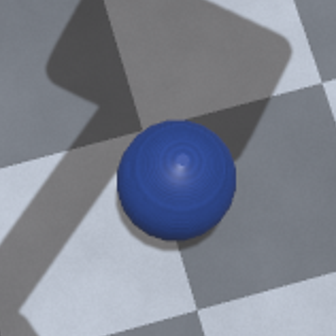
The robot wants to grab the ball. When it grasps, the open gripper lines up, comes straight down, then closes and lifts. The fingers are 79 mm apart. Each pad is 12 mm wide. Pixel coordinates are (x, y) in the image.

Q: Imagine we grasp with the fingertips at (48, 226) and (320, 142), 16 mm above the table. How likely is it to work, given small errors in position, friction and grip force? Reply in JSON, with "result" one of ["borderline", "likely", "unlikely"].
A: {"result": "likely"}
